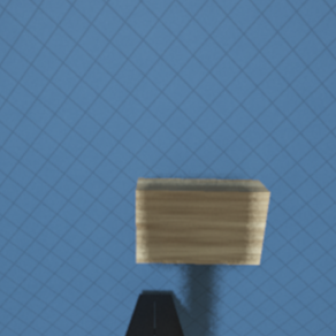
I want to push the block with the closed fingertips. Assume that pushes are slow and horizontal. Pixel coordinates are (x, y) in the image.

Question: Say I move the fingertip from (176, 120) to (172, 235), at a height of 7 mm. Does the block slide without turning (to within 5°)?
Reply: No
